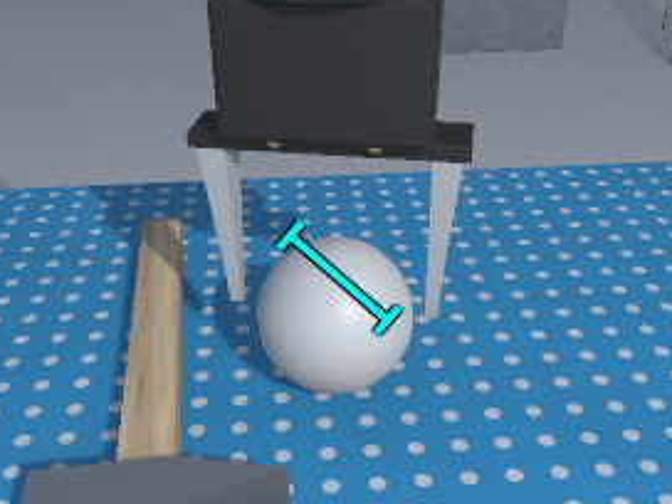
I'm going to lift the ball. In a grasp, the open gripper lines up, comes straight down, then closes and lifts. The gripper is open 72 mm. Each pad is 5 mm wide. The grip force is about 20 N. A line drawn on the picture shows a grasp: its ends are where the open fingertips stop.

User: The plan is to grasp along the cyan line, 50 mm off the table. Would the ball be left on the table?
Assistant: Yes
